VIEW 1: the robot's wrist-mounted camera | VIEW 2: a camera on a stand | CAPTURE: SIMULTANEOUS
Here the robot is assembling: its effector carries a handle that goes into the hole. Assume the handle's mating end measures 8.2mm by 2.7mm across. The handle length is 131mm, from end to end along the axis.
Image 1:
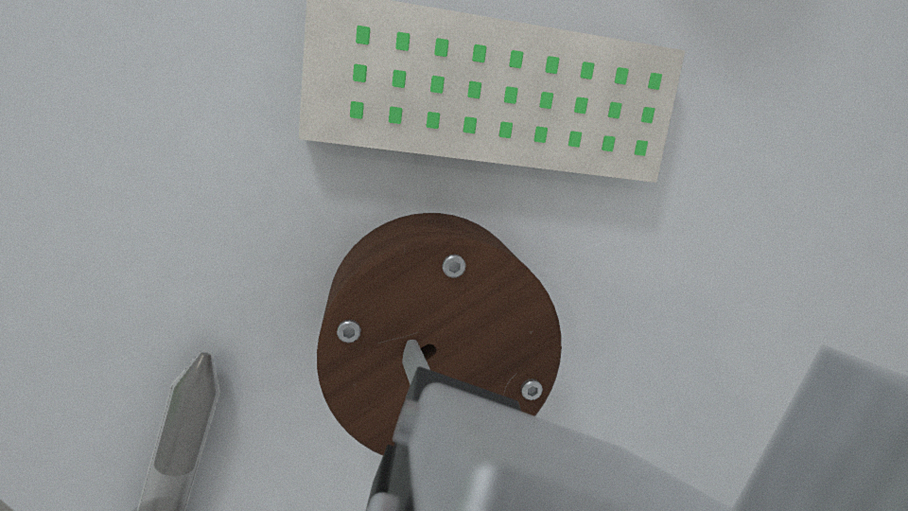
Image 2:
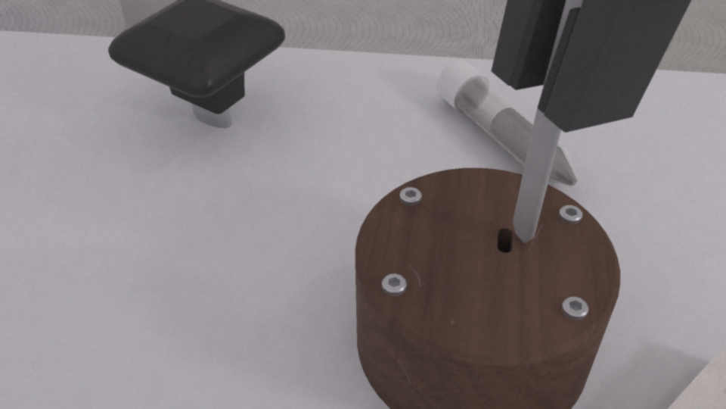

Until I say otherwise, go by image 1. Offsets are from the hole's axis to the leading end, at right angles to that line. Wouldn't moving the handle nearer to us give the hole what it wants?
No
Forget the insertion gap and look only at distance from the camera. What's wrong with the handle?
Too close to the camera.
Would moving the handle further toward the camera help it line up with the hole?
No
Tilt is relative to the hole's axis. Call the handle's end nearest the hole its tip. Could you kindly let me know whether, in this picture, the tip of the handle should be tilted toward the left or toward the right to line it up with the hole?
The tip should be tilted toward the right.
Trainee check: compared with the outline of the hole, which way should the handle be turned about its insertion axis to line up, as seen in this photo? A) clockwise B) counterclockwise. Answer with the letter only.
A
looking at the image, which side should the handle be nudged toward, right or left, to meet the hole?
right
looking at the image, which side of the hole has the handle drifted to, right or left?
left
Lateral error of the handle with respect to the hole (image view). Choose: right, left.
Left
